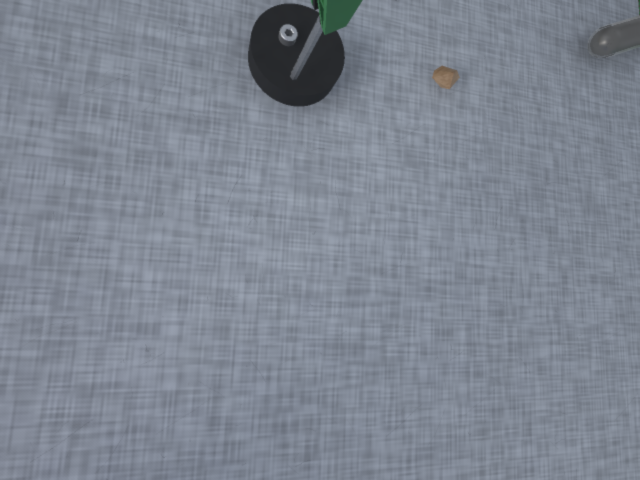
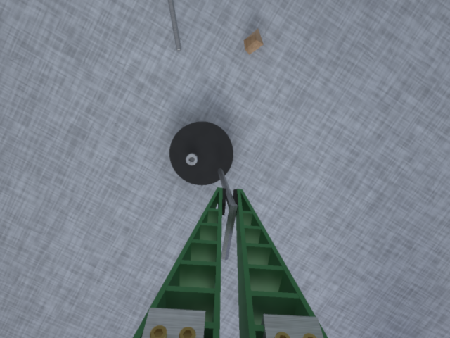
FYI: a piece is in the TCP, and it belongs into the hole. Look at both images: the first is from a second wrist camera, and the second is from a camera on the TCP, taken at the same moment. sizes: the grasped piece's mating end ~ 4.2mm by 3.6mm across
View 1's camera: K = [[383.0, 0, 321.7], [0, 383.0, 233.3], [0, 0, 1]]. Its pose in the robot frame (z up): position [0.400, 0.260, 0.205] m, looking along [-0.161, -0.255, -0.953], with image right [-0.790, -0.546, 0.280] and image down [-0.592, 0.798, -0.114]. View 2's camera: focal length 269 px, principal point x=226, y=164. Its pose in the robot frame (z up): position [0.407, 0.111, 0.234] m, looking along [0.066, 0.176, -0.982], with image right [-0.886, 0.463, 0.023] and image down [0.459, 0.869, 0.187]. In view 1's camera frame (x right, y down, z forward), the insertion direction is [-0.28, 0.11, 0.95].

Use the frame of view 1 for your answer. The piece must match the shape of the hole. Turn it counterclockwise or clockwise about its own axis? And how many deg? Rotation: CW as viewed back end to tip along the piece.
Hard to tell from this view: somewhere between 24° clockwise and 10° counterclockwise. A closer look or another angle would help.
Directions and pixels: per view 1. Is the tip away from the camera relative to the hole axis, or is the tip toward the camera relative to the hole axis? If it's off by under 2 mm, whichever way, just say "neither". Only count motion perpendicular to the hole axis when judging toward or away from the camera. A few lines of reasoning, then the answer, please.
Tip at x=293, y=76, hole at x=289, y=32
Gap along the axis ≈ 0.3 mm
Pushed straight in, it lands at x=293, y=76
Its miss has a component of 38.4 px toward the camera
Scale that way ≈ 1.71 px/mm
Offset = 38.4 / 1.71 = 22.5 mm
Answer: Toward
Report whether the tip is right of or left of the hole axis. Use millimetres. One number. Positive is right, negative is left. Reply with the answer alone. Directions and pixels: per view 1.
9.9
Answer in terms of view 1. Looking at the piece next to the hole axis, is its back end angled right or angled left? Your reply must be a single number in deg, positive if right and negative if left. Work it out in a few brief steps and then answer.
Tip at x=293, y=76
30 mm back along its center line: x=308, y=48
If it were straight, that would be at x=307, y=42
The difference has a component of 2.5 px right
At about 2.29 px/mm, that's 2.5 / 2.29 = 1.1 mm
Its back end leans asin(1.1 / 30) = 2° that way, so its tip points left
Answer: 2
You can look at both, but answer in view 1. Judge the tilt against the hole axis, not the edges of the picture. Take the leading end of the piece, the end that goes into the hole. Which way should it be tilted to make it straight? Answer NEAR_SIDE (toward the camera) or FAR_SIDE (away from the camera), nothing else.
NEAR_SIDE
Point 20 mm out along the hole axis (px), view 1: x=297, y=6
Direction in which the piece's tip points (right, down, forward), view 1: [-0.29, 0.03, 0.96]
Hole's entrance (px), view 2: x=191, y=159
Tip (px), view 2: x=220, y=170
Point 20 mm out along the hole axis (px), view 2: x=188, y=164
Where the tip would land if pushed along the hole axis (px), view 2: x=220, y=170
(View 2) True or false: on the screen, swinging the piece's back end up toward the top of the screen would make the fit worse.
False
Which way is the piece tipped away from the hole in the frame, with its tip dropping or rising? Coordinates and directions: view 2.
rising
